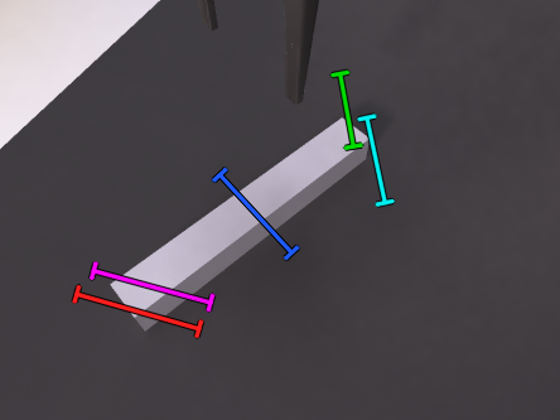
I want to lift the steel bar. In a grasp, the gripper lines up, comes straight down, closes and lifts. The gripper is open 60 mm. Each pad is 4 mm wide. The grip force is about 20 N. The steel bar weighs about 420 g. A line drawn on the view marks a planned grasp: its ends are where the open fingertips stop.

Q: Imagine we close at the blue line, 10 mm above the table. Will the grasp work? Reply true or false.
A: true
